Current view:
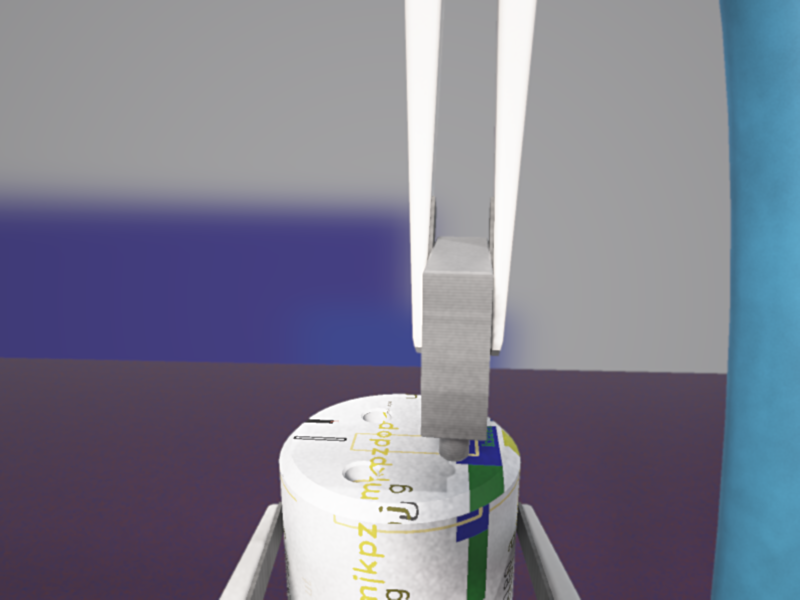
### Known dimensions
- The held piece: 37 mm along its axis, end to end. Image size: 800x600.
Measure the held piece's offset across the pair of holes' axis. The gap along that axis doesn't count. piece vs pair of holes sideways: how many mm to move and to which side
18.0 mm, left
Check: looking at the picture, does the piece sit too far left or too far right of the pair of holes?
Too far right
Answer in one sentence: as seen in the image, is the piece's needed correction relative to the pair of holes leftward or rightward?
Its needed correction is leftward.
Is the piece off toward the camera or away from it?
away
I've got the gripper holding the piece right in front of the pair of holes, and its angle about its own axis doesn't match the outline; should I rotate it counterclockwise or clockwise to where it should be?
Rotate it 2° counterclockwise.
